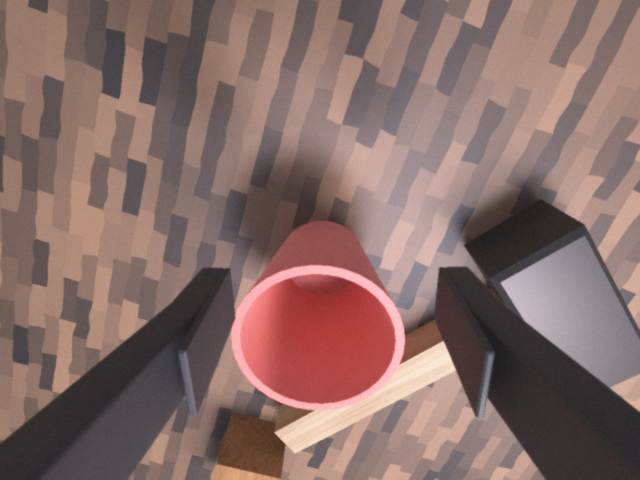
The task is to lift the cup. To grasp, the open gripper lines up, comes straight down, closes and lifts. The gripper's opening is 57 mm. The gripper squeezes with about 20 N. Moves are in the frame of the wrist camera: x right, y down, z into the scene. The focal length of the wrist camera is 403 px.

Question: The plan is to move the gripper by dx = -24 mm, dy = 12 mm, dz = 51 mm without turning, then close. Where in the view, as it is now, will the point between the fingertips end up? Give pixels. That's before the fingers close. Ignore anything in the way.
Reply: (270, 306)

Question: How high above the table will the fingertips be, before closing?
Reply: 73 mm

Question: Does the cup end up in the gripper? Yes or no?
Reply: Yes

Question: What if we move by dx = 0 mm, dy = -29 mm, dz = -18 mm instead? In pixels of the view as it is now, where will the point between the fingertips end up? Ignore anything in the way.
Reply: (336, 182)

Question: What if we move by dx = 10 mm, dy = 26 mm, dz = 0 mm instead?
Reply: (369, 385)
